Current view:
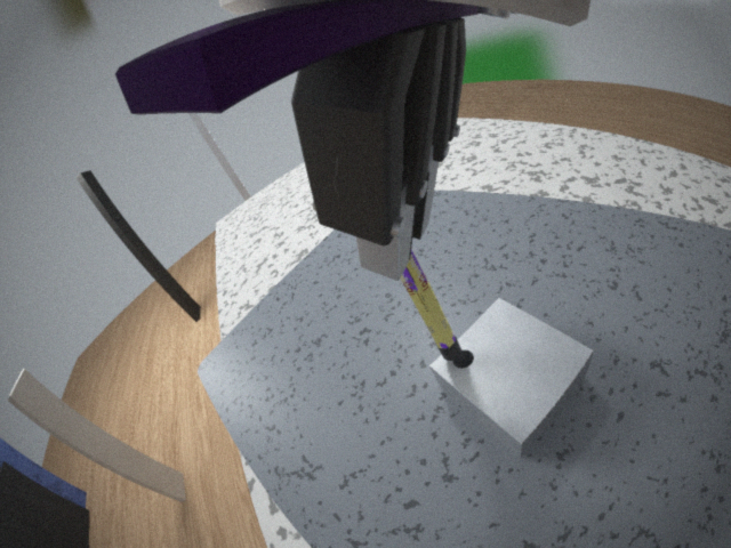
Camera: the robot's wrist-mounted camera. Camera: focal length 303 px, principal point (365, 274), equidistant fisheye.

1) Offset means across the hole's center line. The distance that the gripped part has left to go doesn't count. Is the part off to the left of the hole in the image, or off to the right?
It's off to the left.
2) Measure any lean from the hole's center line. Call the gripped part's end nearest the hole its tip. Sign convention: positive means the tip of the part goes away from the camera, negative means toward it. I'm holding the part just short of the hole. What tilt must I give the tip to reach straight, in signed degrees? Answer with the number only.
7
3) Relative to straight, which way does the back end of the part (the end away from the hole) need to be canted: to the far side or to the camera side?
Camera side
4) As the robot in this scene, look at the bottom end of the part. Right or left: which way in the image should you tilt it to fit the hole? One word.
left
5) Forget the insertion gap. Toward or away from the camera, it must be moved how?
Toward the camera
